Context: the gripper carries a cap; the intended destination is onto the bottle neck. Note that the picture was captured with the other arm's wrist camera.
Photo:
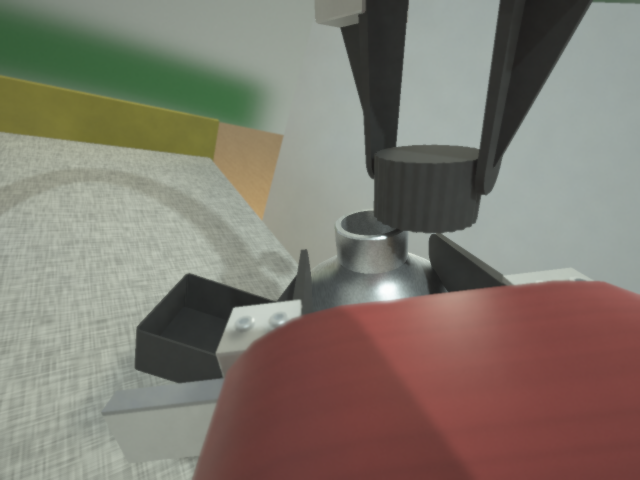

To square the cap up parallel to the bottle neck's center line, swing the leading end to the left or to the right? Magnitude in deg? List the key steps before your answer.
Leading end at (422, 213)
20 mm back along its center line: (428, 154)
If it were straight, that would be at (425, 155)
The difference has a component of 3.4 px to the right
At about 3.34 px/mm, that's 3.4 / 3.34 = 1.0 mm
Its back end leans asin(1.0 / 20) = 3° that way, so its leading end points to the left
Answer: 3° right
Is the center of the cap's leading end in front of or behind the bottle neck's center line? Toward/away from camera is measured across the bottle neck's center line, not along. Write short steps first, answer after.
Leading end at (422, 213), bottle neck at (370, 221)
Gap along the axis ≈ 3.3 mm
Pushed straight on, it lands at (422, 222)
Its miss has a component of 1.6 px toward the viewer
Scale that way ≈ 1.15 px/mm
Offset = 1.6 / 1.15 = 1.4 mm
Answer: In front
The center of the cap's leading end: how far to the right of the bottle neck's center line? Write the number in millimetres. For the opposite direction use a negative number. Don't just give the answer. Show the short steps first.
Leading end at (422, 213), bottle neck at (370, 221)
Gap along the axis ≈ 3.3 mm
Pushed straight on, it lands at (422, 222)
Its miss has a component of 52.1 px to the right
Scale that way ≈ 2.87 px/mm
Offset = 52.1 / 2.87 = 18.2 mm
Answer: 18.2
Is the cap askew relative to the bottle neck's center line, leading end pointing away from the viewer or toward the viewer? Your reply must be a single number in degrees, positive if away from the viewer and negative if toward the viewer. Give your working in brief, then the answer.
If it were straight, the cap would be seen about 67° from end-on
It's seen about 70° from end-on
Its back end leans 70 - 67 = 3° away from the viewer, so its leading end points toward the viewer
Answer: -3
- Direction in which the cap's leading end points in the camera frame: [0.06, 0.91, 0.42]
